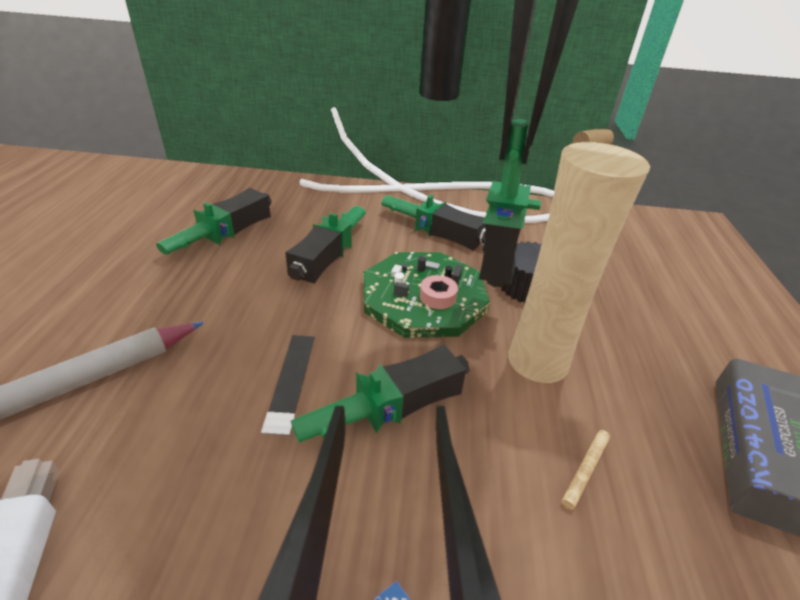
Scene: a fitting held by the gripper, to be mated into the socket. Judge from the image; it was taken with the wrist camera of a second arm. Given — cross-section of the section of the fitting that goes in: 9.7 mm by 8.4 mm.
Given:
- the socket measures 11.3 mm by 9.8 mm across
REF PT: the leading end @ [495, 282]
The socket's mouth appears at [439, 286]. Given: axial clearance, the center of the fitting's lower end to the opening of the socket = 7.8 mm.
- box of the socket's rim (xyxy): [429, 280, 449, 292]
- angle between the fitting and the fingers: 3°
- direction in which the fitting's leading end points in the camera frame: [-0.01, 0.78, 0.62]
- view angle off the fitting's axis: 55°
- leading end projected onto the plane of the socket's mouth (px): [492, 294]
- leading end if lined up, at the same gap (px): [440, 274]
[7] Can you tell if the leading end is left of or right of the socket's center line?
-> right
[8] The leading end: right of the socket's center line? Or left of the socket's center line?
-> right
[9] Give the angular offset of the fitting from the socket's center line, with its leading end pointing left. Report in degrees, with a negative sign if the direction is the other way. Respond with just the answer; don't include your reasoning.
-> -3
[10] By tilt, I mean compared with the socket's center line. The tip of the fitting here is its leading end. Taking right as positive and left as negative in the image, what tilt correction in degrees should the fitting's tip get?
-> -3°
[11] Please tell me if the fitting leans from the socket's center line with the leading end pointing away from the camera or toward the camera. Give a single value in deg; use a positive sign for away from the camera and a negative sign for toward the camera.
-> -1
